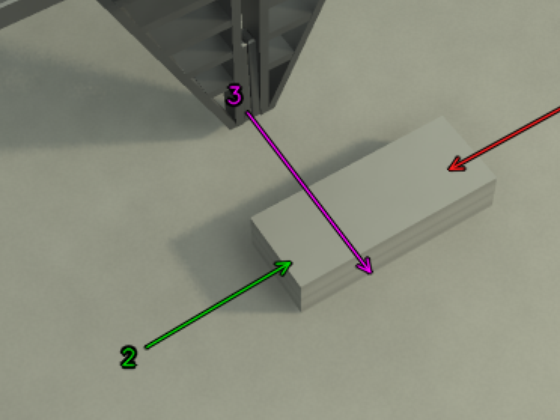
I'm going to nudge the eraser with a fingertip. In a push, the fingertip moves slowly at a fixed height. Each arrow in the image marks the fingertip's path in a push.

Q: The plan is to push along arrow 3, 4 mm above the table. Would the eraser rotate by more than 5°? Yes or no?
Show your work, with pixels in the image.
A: The push goes from (247, 112) to (369, 271).
In the image, it goes mostly down.
The center of mass is at (373, 211).
The push's line passes left of the center of mass.
Pushing down, left of the center of mass, turns it counterclockwise.
Answer: Yes
